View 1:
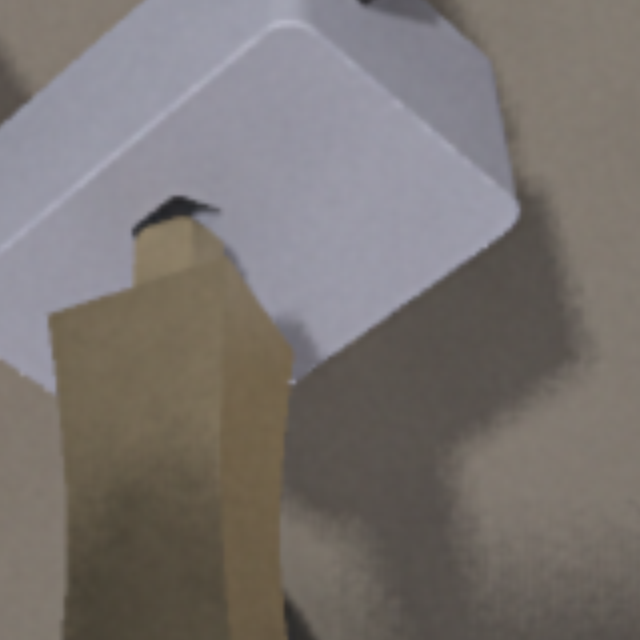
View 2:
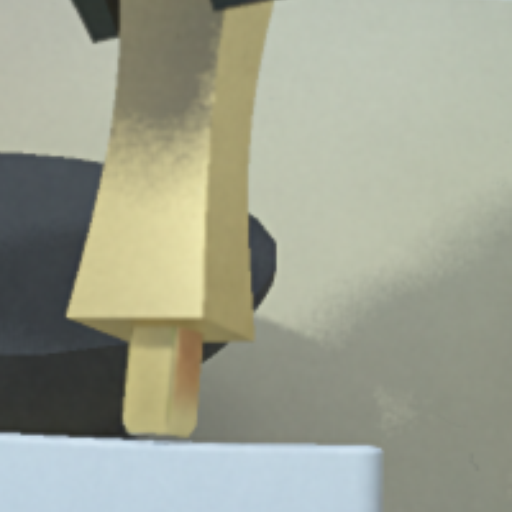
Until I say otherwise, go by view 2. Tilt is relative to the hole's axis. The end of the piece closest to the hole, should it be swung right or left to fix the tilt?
It should be swung right.
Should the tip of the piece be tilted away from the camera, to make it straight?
Yes
